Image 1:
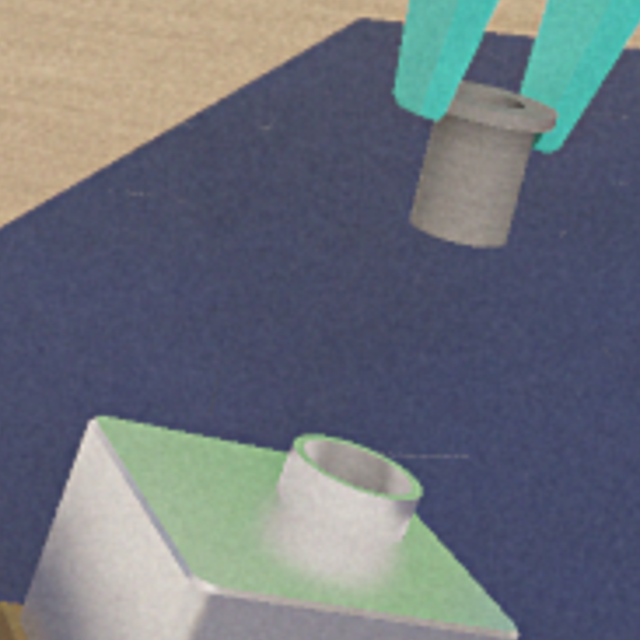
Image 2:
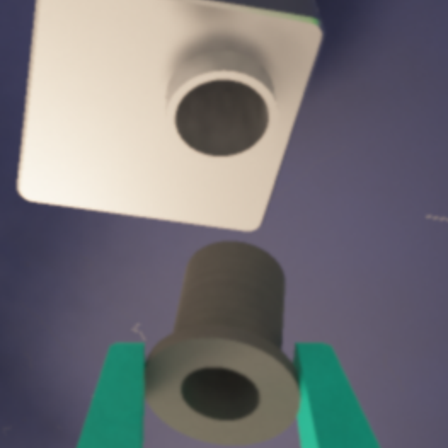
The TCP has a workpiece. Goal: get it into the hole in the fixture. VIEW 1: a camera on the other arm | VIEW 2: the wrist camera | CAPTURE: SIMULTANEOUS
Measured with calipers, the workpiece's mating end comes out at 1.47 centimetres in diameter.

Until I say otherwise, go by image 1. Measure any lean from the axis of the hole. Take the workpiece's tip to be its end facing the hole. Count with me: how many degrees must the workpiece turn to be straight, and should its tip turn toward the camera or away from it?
5 degrees, toward the camera.
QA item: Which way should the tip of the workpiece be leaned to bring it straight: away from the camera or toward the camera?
The tip should be leaned 5° toward the camera.
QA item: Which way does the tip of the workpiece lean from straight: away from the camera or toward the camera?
The tip leans 5° away from the camera.
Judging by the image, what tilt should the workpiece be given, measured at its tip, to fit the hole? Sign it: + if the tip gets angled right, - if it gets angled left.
-8°
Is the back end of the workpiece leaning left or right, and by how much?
Left, 8°
